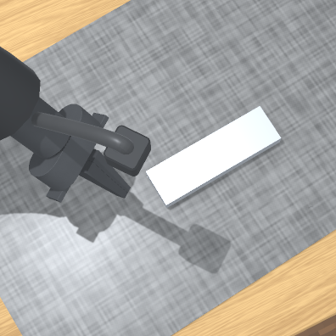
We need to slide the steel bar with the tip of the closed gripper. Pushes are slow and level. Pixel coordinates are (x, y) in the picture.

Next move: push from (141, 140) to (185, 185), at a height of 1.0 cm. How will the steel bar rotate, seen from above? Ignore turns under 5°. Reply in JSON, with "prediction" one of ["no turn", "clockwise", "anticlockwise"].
{"prediction": "anticlockwise"}
